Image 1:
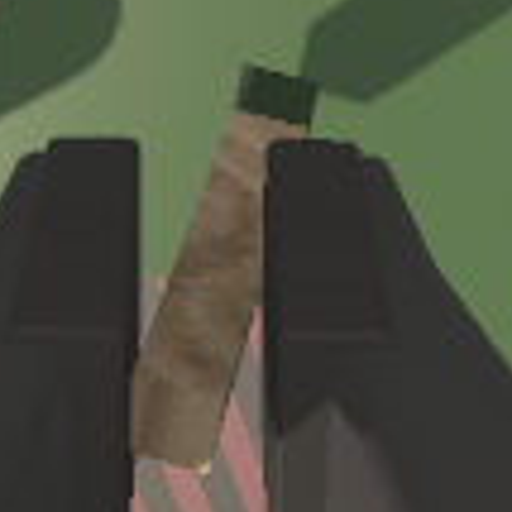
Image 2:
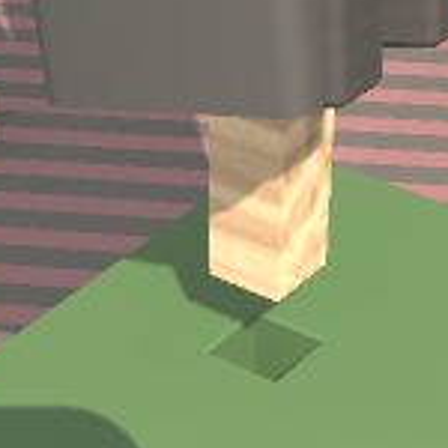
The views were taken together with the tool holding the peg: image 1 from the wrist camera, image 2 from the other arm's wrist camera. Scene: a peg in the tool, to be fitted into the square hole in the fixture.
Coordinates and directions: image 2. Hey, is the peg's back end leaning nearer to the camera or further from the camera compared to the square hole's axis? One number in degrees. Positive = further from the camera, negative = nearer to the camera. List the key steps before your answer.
If it were straight, the peg would be seen about 57° from end-on
It's seen about 57° from end-on
Its back end leans 57 - 57 = 0°
So: 0

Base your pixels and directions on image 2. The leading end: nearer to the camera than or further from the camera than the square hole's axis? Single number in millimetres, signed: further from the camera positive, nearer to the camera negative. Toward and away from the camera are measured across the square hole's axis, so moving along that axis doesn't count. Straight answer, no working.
0.0

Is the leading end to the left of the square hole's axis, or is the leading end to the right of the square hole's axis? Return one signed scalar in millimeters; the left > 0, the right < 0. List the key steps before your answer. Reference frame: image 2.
Leading end at (267,268), square hole at (265,344)
Gap along the axis ≈ 7.9 mm
Pushed straight in, it lands at (265,344)
Its miss has a component of 0.4 px to the right
Scale that way ≈ 11.29 px/mm
Offset = 0.4 / 11.29 = 0.0 mm
So: 0.0

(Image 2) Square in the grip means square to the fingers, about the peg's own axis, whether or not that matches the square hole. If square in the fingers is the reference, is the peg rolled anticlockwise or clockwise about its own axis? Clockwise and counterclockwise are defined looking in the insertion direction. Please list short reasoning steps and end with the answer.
Across its leading end, its midline runs from (234,255) to (302,282)
Square in the fingers, that would run from (230,258) to (305,279)
So it's rolled about 9° clockwise
So: Clockwise

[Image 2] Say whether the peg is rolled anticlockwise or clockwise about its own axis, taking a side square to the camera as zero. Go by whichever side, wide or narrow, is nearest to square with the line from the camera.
Clockwise

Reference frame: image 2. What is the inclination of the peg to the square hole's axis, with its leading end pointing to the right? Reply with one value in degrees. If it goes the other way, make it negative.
0
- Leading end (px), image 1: (262,149)
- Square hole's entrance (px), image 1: (275,107)
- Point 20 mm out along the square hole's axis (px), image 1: (237,221)
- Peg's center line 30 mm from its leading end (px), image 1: (196,347)
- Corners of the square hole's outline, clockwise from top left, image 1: (246,65), (319,84), (305,147), (232,128)
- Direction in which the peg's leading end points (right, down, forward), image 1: [0.20, -0.41, 0.89]
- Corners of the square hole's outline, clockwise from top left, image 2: (207,349), (256,311), (323,339), (275,379)
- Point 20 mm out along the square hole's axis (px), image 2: (270,140)
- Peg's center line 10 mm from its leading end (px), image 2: (270,163)
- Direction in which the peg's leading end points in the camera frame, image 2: [0.03, 0.72, 0.70]
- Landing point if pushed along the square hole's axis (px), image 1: (276,107)
